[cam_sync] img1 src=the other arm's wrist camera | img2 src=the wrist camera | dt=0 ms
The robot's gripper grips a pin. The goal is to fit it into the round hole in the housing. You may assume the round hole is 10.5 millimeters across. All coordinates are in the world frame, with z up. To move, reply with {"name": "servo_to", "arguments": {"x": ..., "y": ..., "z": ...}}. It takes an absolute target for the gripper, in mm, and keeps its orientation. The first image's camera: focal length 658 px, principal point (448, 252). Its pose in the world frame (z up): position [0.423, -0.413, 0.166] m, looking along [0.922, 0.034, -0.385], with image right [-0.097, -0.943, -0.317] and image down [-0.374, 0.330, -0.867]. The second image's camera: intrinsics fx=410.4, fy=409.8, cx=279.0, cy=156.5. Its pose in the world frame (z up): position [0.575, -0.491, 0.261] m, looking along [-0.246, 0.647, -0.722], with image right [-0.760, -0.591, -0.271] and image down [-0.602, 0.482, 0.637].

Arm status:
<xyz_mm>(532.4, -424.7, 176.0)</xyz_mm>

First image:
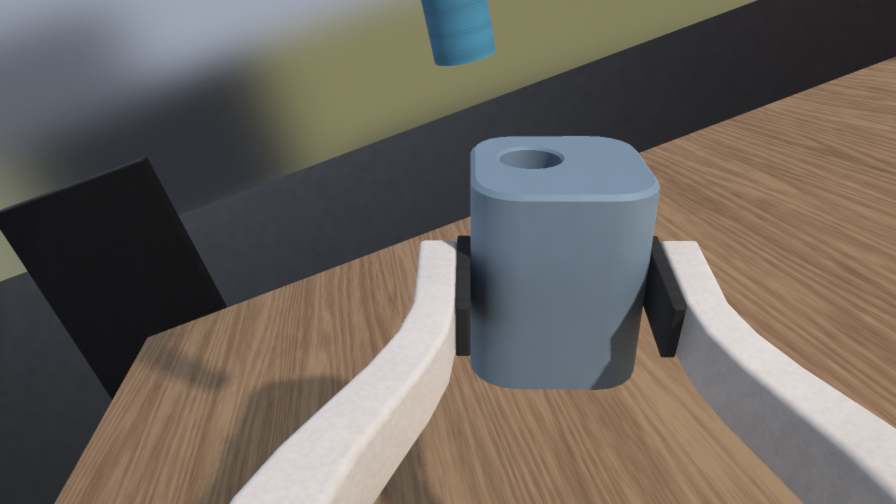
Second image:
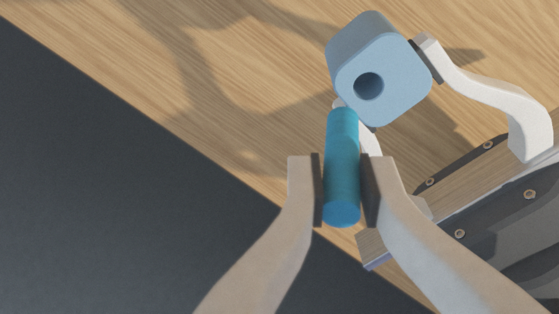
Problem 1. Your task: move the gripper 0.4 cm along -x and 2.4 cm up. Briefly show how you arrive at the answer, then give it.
Now at (532.4, -424.7, 176.0)
Move by (-4.0, 0.0, 24.0)
x: 532.4 - 4.0 = 528.4
y: -424.7 + 0.0 = -424.7
z: 176.0 + 24.0 = 200.0
Answer: {"name": "servo_to", "arguments": {"x": 528.4, "y": -424.7, "z": 200.0}}
